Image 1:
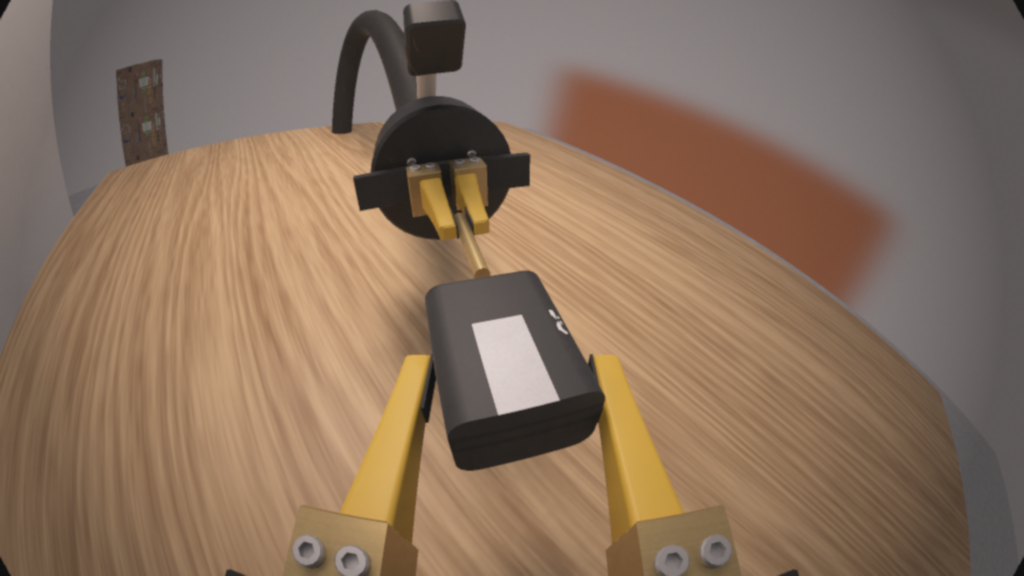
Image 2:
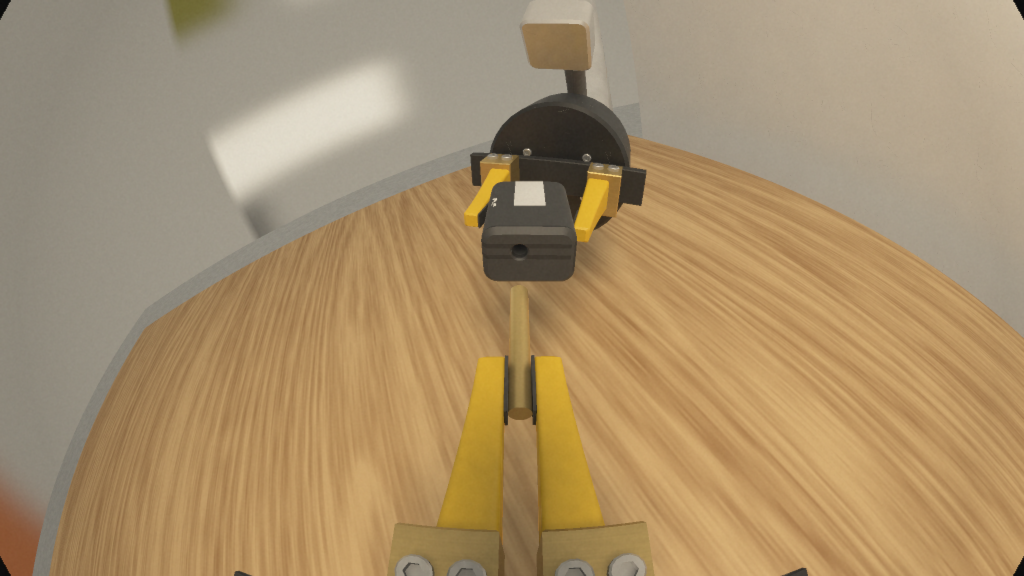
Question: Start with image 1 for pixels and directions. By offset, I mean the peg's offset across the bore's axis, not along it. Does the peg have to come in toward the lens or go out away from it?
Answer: in
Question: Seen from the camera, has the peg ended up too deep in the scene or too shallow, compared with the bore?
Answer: Too deep
